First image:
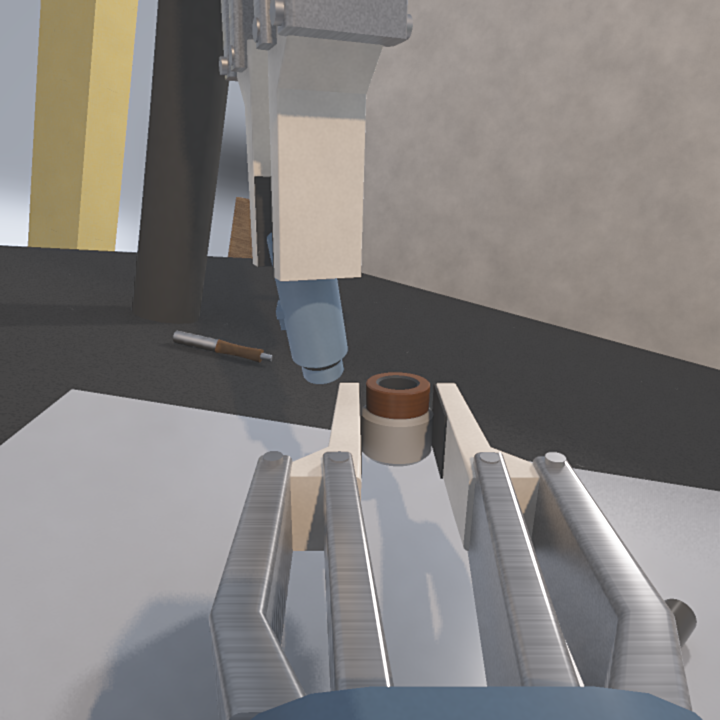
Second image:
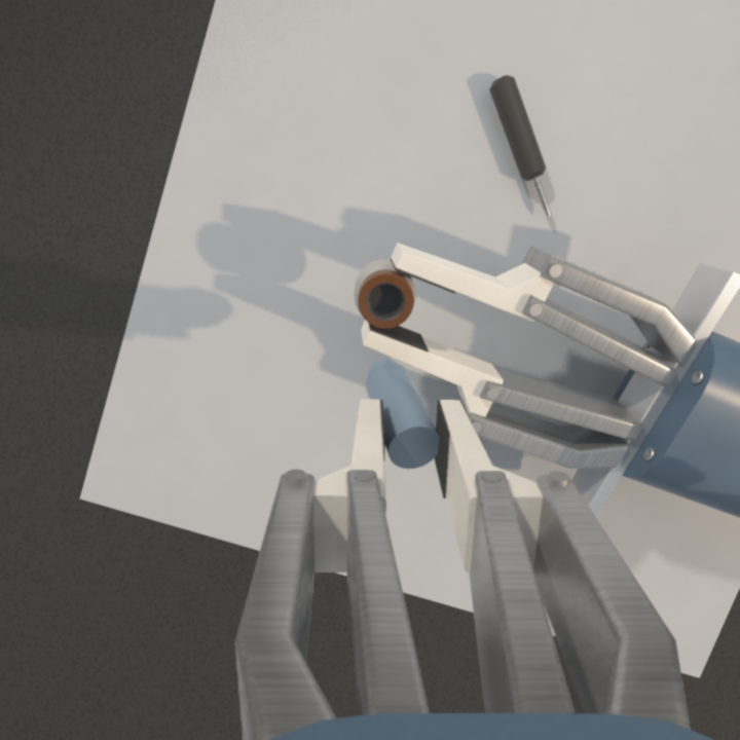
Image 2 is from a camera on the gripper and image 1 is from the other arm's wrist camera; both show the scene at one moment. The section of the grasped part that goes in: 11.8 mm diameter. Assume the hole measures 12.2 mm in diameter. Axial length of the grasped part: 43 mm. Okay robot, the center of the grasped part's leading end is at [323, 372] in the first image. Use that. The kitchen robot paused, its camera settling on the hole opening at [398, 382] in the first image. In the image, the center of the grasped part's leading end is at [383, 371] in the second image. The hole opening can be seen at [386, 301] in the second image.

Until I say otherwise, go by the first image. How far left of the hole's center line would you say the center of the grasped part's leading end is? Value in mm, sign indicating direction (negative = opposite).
22
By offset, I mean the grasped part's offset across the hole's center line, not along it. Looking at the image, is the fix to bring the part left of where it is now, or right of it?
The fix is to bring it right.
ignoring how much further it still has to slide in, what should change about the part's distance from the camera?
make it farther
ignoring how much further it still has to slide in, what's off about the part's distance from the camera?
it's too close
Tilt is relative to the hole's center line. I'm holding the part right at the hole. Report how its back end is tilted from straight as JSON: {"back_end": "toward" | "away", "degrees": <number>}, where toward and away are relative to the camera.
{"back_end": "toward", "degrees": 15}
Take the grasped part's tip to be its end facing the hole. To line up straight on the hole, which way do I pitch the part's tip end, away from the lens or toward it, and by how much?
Toward the lens, 15°
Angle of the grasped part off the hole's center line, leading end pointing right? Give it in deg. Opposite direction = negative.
7
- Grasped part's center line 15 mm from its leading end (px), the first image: [315, 328]
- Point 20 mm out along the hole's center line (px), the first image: [400, 319]
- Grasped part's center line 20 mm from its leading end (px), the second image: [396, 404]
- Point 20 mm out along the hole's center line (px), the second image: [388, 316]
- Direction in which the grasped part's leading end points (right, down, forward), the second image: [-0.20, -0.53, 0.83]
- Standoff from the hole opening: 6 mm
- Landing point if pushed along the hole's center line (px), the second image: [383, 366]
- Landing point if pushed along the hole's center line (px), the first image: [323, 391]
